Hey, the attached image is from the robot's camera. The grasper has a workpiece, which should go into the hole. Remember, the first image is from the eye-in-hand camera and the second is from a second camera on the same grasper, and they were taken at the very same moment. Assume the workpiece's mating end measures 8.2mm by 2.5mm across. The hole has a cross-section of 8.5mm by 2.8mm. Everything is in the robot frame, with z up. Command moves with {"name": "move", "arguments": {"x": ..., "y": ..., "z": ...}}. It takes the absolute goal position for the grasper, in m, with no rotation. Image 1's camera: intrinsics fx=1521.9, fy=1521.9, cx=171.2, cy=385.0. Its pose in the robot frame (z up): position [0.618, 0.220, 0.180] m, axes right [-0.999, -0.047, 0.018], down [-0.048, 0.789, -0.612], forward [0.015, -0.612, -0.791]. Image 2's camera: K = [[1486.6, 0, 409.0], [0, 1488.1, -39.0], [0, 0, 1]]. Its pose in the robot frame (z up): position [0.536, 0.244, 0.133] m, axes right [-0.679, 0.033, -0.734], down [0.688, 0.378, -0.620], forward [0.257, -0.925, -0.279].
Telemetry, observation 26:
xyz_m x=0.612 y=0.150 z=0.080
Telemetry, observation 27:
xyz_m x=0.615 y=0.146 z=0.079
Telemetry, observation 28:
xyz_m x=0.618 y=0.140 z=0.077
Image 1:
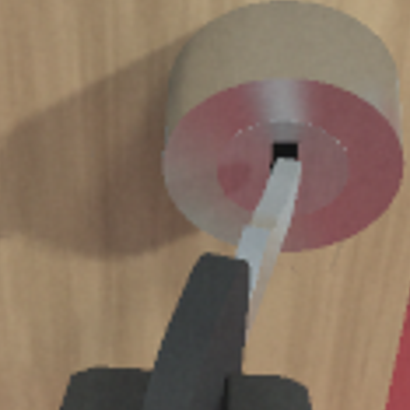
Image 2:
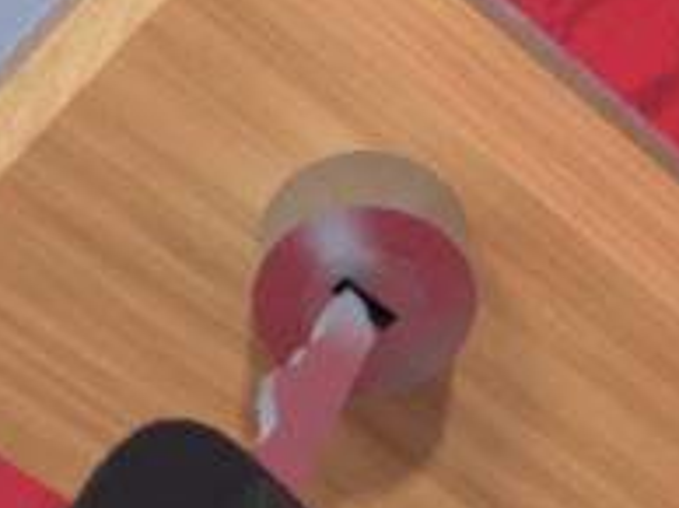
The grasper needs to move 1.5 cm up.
{"name": "move", "arguments": {"x": 0.618, "y": 0.140, "z": 0.092}}
